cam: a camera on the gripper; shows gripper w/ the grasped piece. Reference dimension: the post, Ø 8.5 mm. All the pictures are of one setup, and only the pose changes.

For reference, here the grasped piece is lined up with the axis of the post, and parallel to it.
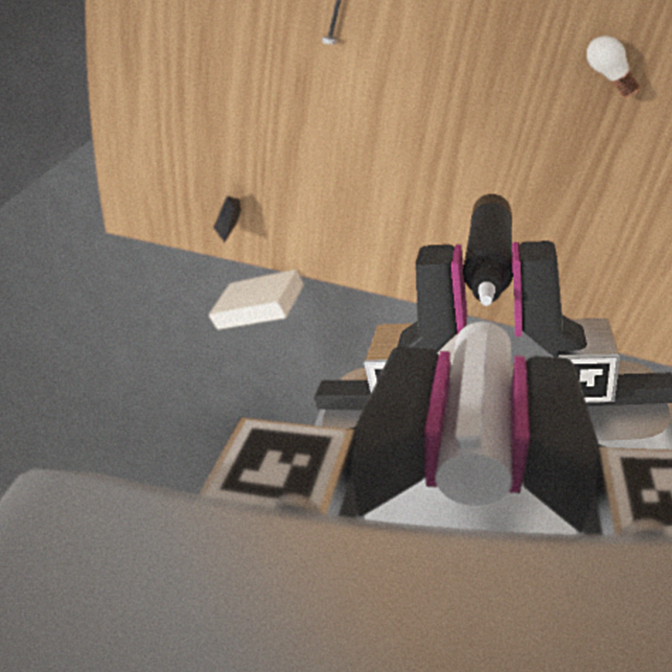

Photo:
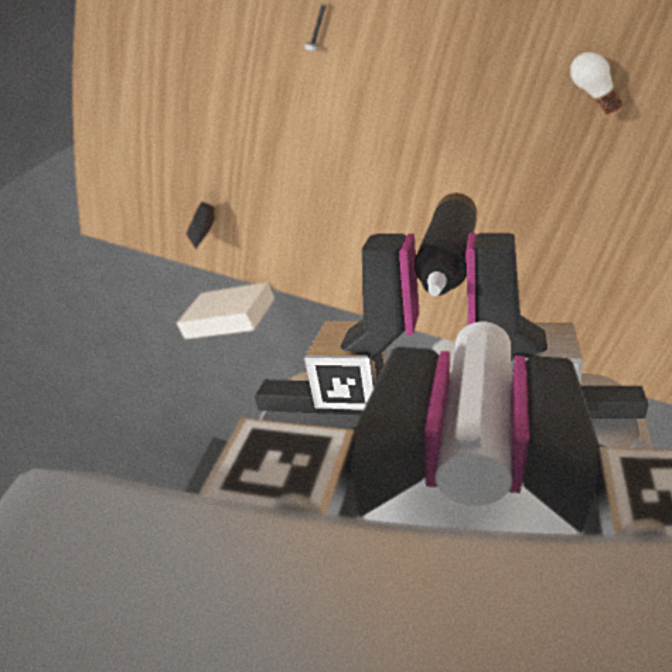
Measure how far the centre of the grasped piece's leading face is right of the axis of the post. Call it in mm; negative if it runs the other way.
12.1
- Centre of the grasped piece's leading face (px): (483, 345)
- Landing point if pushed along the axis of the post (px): (484, 324)

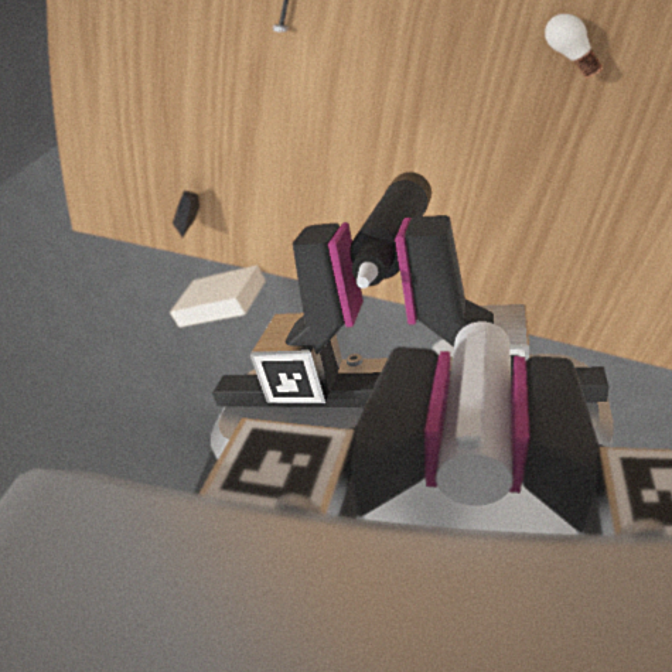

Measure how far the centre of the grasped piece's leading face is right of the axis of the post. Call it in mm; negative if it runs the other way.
27.6

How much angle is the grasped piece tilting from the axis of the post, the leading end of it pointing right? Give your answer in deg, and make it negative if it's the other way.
0
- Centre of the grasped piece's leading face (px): (482, 345)
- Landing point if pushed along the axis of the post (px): (483, 332)

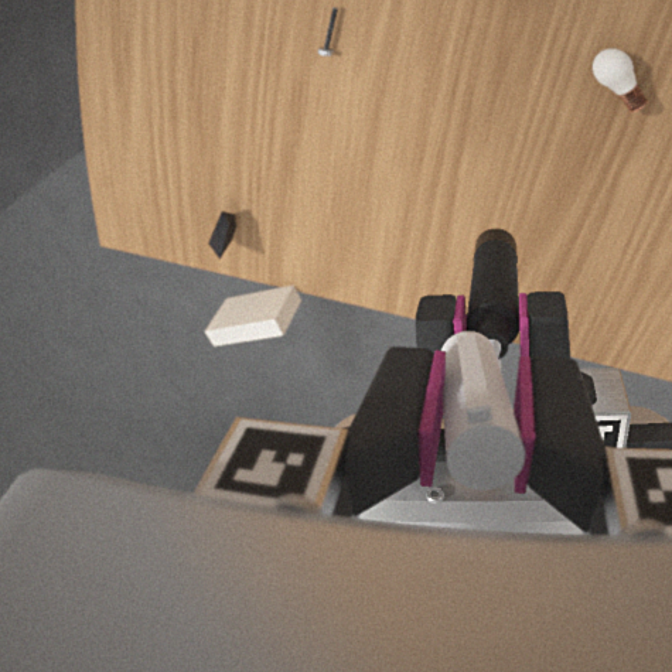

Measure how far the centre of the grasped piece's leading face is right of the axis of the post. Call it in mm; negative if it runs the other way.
-5.2

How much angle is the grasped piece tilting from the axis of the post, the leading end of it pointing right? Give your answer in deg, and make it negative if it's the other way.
-7
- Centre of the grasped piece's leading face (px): (467, 356)
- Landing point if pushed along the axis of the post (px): (469, 341)
